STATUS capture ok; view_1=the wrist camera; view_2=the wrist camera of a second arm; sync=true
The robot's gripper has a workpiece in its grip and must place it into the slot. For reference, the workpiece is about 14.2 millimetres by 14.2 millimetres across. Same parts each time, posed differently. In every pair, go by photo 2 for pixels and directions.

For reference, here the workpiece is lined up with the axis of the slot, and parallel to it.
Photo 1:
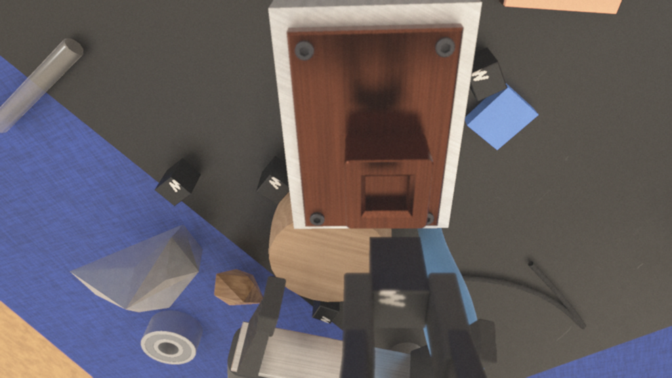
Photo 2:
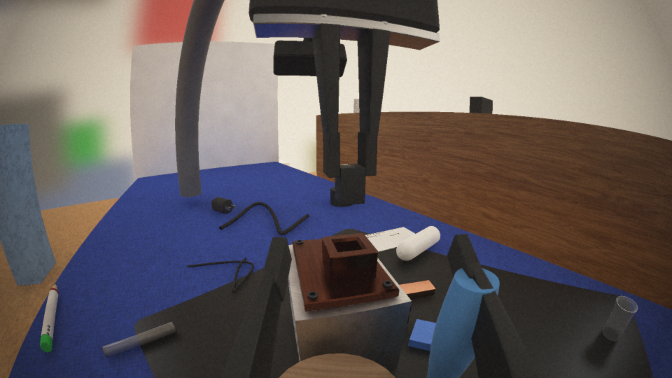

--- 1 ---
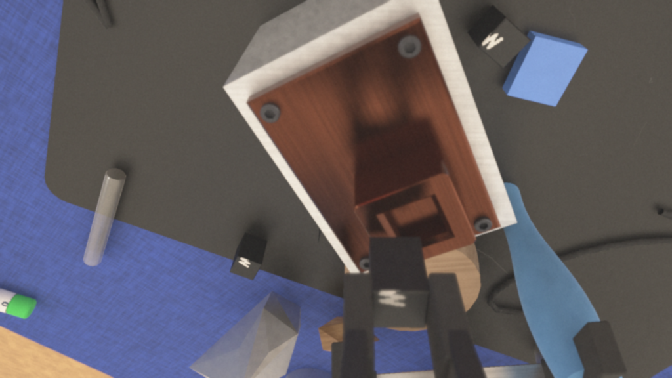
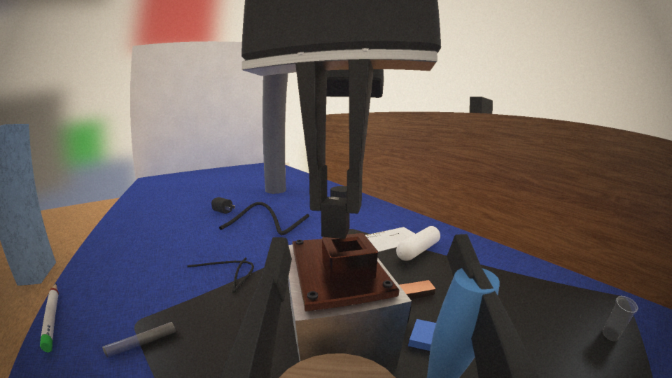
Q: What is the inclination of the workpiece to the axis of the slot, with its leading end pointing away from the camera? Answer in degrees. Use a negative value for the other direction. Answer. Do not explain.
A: 0
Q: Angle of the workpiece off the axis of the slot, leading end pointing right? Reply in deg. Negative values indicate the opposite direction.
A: 0
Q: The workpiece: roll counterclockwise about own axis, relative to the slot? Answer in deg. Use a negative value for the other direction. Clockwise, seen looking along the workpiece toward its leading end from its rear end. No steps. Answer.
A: -25
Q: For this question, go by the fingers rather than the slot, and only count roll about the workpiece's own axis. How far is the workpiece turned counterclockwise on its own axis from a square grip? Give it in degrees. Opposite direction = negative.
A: 0
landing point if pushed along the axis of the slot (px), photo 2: (335, 245)
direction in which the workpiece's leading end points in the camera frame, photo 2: [0.00, 0.97, 0.25]
